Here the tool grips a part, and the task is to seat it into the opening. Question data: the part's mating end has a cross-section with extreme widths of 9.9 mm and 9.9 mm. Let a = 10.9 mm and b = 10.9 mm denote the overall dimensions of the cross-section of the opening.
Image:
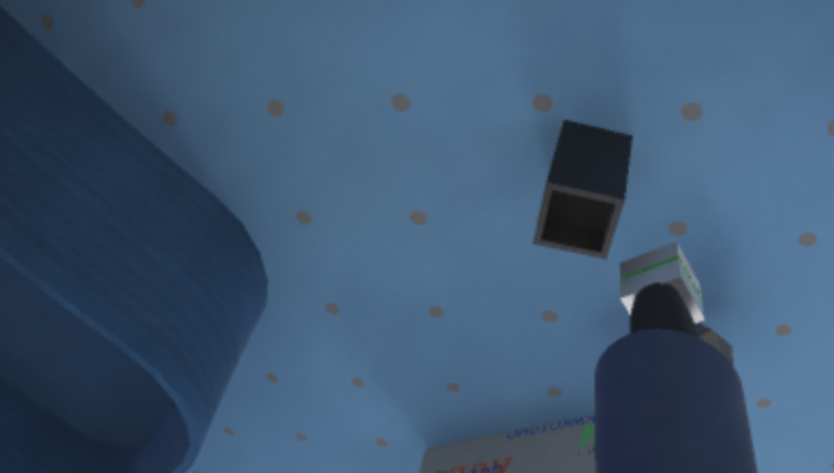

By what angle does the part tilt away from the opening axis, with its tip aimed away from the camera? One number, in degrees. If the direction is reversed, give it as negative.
1
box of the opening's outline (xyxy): [540, 189, 616, 253]
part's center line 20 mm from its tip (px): (667, 361)
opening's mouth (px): (577, 222)
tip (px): (660, 272)
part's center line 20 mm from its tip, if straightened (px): (657, 362)

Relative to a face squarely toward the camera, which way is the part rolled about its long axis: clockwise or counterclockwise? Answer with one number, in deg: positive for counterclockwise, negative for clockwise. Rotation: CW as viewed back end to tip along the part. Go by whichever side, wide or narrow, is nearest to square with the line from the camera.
20
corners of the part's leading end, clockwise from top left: (621, 262), (675, 241), (697, 281), (645, 300)

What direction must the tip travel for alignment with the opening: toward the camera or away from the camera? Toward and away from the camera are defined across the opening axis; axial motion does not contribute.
toward

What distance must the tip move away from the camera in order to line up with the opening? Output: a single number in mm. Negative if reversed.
-1.9
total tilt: 4 deg
